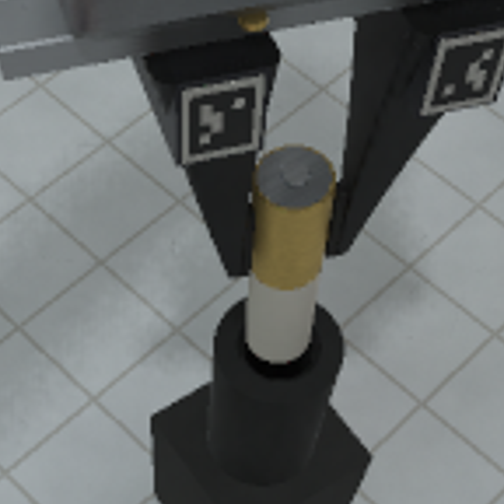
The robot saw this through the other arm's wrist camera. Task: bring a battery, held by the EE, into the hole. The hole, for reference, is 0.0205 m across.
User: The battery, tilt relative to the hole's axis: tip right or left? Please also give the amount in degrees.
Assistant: 3 deg right
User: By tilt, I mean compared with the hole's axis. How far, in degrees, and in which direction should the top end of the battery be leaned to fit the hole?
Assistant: 3° to the right
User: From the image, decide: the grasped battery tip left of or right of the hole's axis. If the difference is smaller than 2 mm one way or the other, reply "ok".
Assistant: ok
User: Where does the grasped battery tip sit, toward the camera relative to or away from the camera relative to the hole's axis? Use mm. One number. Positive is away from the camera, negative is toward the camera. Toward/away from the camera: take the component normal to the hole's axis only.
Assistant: 1.8
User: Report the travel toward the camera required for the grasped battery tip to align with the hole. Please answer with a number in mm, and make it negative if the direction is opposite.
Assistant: 1.8
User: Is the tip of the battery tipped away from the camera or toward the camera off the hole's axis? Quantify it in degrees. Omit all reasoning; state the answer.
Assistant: 2 deg away
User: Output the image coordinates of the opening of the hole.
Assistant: (279,345)
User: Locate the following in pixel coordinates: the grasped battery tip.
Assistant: (278,335)
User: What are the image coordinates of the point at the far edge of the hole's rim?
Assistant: (284,316)
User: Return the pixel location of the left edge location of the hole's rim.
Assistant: (244,339)
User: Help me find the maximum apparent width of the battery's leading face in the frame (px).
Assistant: 64
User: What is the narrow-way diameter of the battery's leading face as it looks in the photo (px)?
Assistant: 55
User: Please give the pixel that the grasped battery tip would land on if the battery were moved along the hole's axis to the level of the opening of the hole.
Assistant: (277,339)
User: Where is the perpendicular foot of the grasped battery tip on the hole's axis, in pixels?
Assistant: (279,341)
